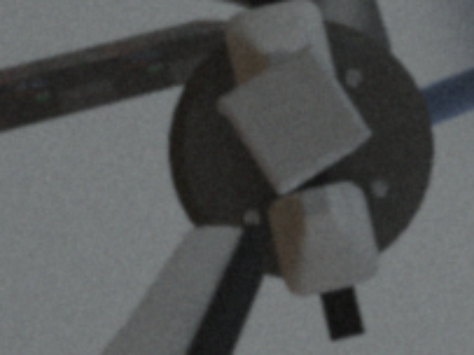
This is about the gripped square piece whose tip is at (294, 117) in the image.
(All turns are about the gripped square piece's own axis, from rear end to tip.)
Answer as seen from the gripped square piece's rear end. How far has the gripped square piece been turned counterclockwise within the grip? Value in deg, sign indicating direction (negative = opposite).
-20
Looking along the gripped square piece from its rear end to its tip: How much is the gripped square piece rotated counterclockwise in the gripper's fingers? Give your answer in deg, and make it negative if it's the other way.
-20
